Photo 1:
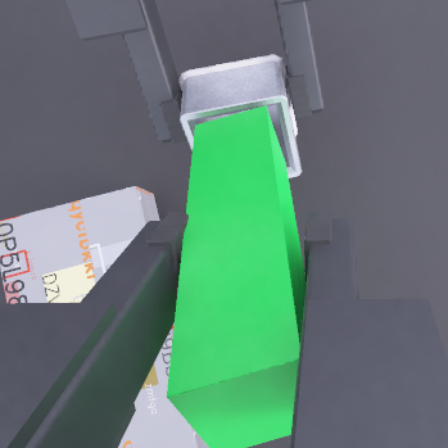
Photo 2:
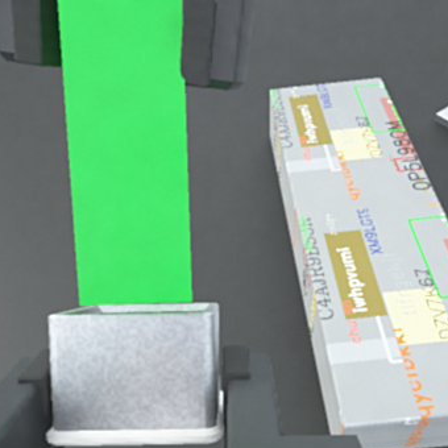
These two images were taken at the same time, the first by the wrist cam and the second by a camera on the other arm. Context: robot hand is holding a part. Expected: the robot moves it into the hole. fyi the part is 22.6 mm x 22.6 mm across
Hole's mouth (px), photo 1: (245, 148)
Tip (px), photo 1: (242, 144)
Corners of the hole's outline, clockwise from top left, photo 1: (193, 123), (276, 107), (290, 170), (216, 185)
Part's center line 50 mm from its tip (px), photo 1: (247, 253)
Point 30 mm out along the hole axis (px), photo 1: (250, 210)
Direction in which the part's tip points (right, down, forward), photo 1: [-0.18, -0.58, 0.79]
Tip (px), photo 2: (141, 296)
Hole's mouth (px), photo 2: (143, 308)
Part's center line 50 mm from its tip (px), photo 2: (129, 60)
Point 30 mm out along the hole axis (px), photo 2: (139, 177)
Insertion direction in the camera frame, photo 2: [0.02, 1.00, 0.09]
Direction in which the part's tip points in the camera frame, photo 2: [0.02, 0.99, 0.17]
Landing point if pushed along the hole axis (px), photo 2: (141, 309)
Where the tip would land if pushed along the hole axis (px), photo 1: (242, 139)

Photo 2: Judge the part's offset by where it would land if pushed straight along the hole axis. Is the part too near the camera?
Yes

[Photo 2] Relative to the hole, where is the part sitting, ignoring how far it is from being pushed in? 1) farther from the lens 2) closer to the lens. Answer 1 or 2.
2

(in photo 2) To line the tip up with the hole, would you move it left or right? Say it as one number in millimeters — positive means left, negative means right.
0

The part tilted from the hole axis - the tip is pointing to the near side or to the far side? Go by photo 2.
Far side

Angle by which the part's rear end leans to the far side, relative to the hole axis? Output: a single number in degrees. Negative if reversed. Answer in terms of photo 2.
-5

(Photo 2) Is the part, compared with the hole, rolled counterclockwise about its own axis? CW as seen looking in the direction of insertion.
Yes

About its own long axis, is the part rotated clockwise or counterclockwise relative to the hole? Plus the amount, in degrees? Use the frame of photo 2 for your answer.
Counterclockwise, 5°

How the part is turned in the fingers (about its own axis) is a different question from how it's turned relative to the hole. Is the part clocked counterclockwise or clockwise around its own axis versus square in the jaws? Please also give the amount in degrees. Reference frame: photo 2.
Counterclockwise, 11°
